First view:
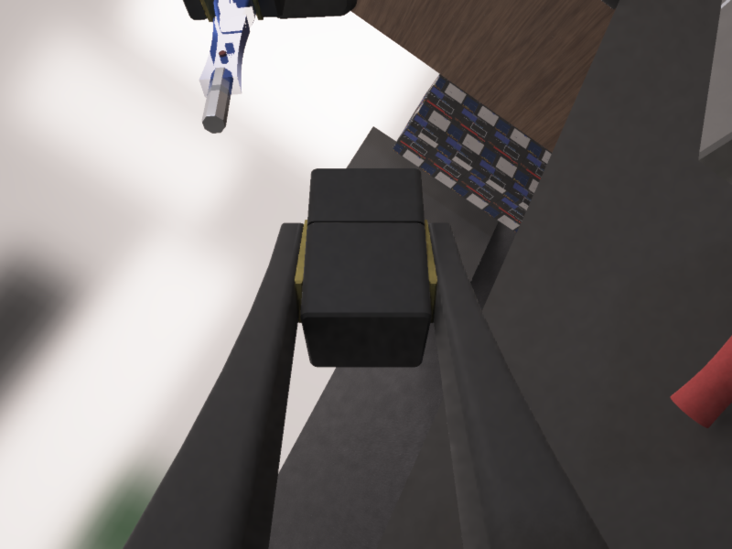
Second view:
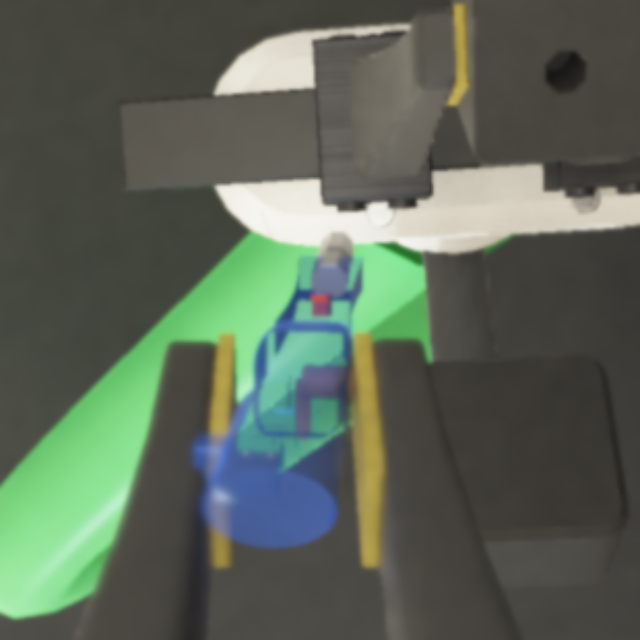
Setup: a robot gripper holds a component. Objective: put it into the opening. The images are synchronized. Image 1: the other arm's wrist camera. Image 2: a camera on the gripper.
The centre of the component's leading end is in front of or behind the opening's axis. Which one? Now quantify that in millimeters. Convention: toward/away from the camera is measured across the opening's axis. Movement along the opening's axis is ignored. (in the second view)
Behind, 9.4 mm

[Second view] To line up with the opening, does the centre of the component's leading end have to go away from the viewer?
No

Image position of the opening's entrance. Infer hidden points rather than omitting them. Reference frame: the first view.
[366, 202]

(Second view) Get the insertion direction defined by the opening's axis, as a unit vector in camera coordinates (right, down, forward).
[0.05, -0.46, 0.89]

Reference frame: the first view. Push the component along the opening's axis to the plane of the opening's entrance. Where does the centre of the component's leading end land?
[211, 134]

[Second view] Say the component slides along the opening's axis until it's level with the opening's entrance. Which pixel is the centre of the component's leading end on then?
[338, 239]

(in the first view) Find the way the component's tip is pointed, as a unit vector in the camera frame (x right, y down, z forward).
[0.06, 0.78, -0.62]

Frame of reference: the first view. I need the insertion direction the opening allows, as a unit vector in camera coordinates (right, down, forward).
[0.00, 0.84, -0.54]

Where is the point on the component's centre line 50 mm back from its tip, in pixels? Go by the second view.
[286, 441]

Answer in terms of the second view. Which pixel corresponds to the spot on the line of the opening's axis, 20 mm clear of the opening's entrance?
[606, 125]

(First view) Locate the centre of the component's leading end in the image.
[213, 124]

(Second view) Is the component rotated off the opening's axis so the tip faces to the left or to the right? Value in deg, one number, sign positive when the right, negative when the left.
2

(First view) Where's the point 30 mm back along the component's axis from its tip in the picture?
[232, 24]

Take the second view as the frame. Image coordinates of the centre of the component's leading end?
[338, 247]

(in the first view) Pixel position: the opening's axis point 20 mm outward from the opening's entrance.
[366, 121]

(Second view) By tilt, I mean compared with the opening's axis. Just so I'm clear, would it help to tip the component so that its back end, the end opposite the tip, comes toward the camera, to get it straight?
No

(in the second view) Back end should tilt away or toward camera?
away

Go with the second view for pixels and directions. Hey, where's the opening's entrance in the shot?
[566, 72]
